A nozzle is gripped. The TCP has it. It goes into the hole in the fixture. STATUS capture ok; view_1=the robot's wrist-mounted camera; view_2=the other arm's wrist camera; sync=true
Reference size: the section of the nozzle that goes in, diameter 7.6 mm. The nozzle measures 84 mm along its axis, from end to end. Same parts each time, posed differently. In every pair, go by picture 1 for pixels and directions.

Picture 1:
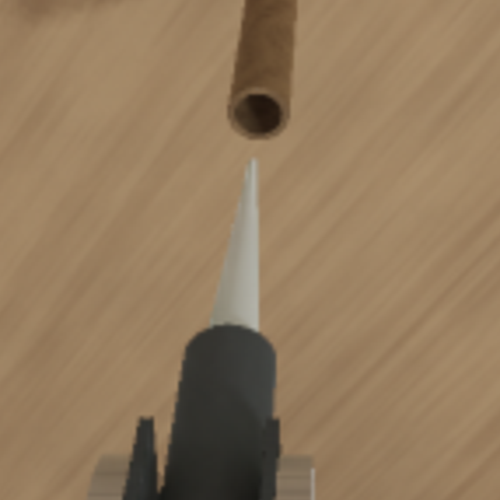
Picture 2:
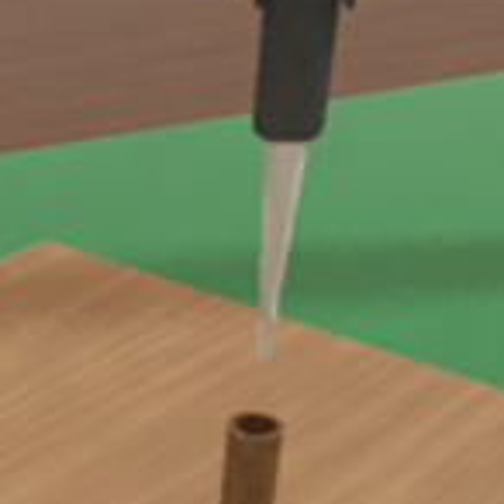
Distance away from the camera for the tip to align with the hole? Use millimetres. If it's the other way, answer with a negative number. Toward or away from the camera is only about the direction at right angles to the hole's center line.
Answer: 0.0
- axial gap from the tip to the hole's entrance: 15.0 mm

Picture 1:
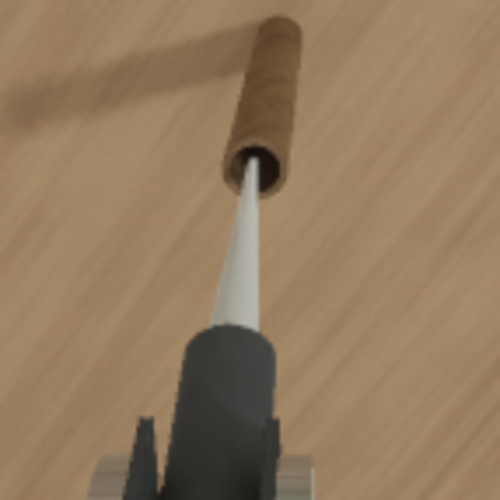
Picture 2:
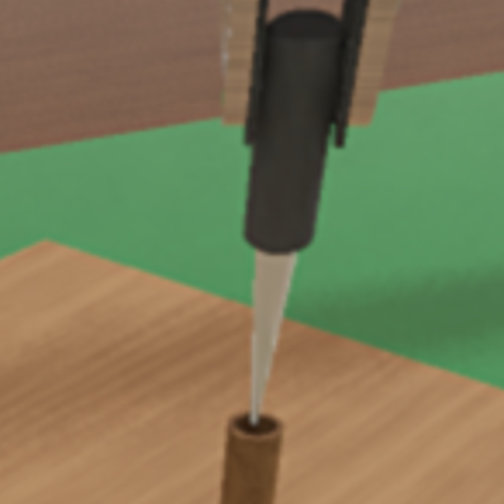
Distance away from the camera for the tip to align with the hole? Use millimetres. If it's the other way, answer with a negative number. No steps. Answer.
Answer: 1.3
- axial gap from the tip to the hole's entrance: 0.3 mm

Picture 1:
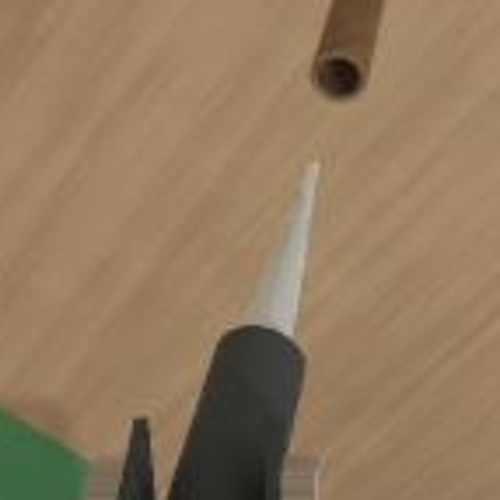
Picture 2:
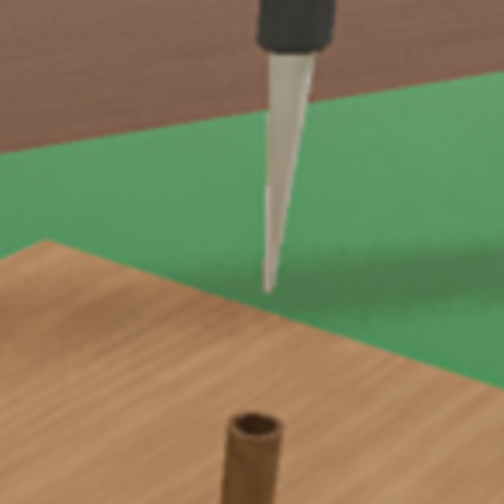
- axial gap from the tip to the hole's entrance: 29.7 mm

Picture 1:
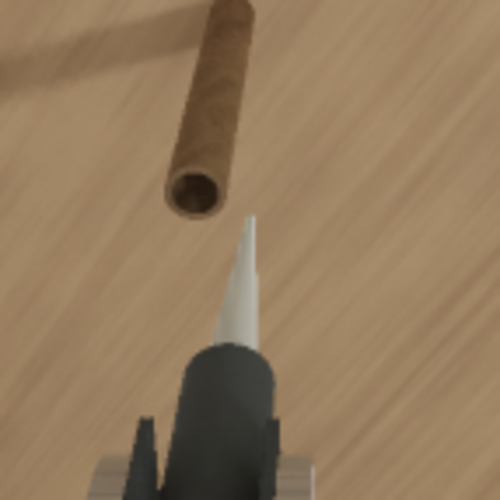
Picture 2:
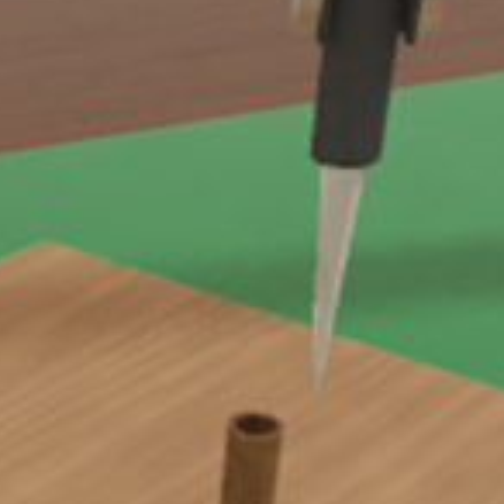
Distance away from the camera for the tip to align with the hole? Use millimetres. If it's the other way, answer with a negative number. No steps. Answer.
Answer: 2.3
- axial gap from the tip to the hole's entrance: 9.0 mm

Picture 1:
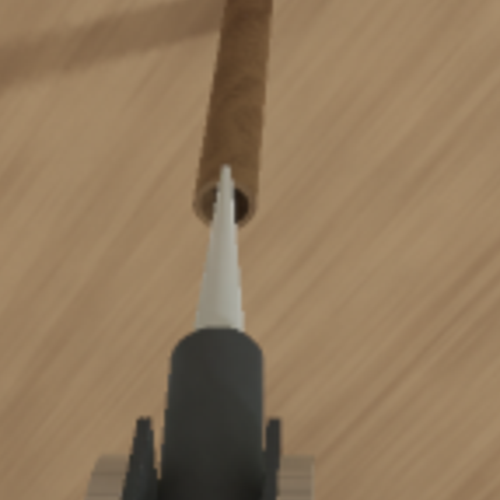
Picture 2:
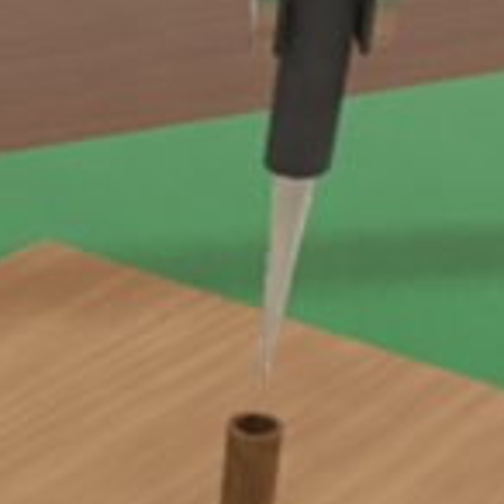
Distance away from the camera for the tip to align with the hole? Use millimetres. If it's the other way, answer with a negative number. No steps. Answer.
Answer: 11.1
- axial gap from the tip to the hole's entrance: 4.7 mm

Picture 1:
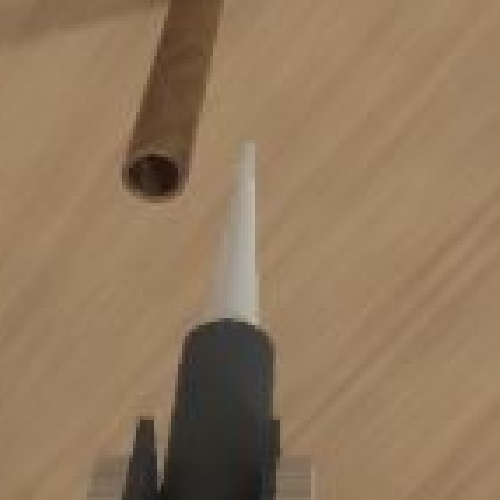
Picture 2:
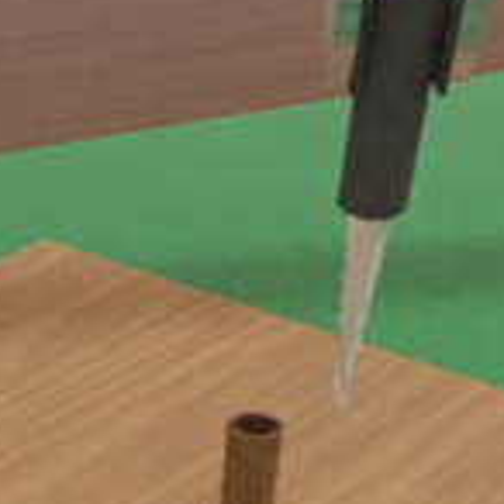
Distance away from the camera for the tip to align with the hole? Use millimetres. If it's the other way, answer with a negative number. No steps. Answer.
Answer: 9.5
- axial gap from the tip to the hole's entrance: 0.2 mm
